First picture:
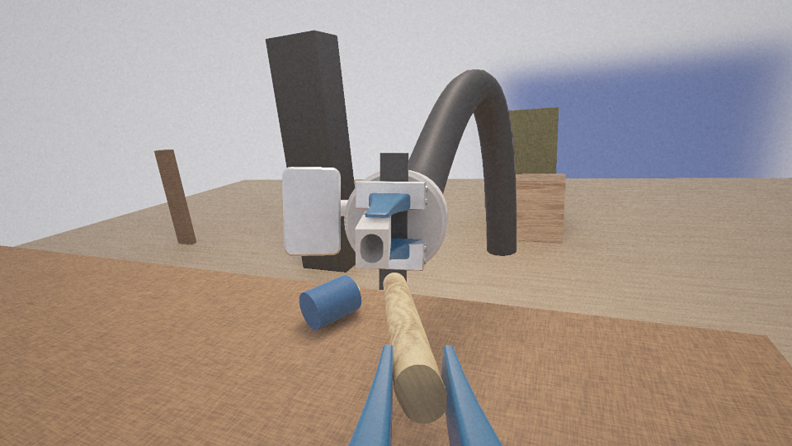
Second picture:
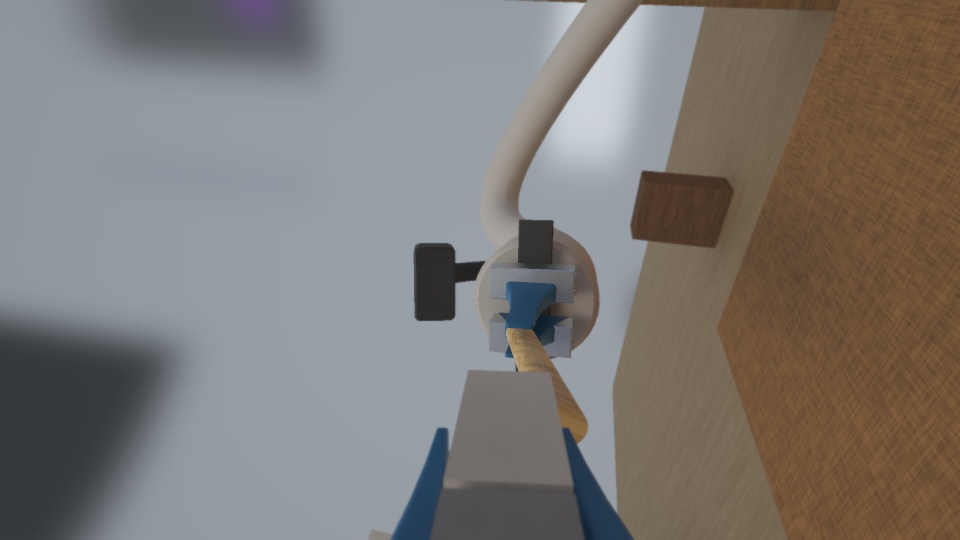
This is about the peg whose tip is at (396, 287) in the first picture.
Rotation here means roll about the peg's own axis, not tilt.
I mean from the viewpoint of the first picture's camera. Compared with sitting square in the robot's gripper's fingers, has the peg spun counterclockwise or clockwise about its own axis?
Counterclockwise

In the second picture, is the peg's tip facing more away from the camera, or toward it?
Toward
